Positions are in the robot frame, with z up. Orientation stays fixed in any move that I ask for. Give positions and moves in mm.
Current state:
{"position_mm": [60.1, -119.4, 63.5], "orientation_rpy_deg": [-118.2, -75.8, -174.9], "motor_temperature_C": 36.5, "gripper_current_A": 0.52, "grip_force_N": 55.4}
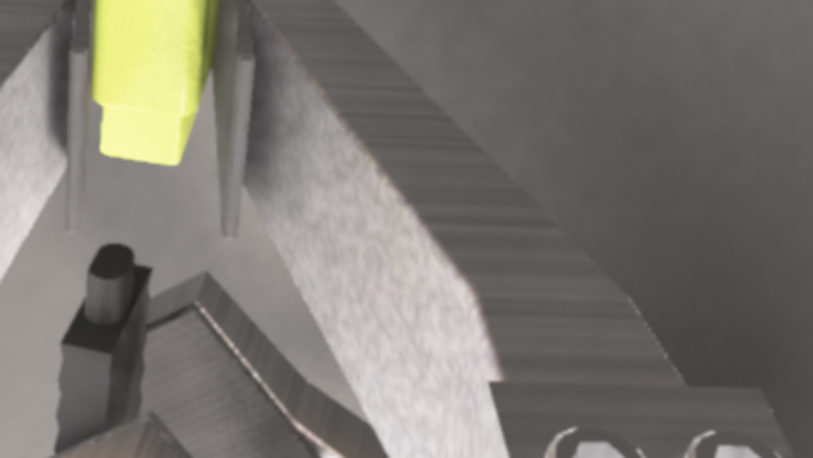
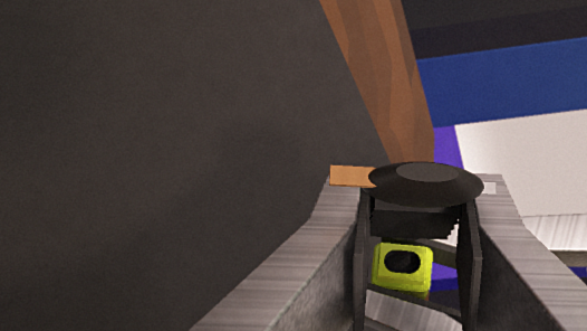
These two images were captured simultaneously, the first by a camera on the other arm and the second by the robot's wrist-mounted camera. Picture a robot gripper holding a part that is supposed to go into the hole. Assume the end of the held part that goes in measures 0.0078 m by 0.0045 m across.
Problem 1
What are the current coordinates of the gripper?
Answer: [60.1, -119.4, 63.5]
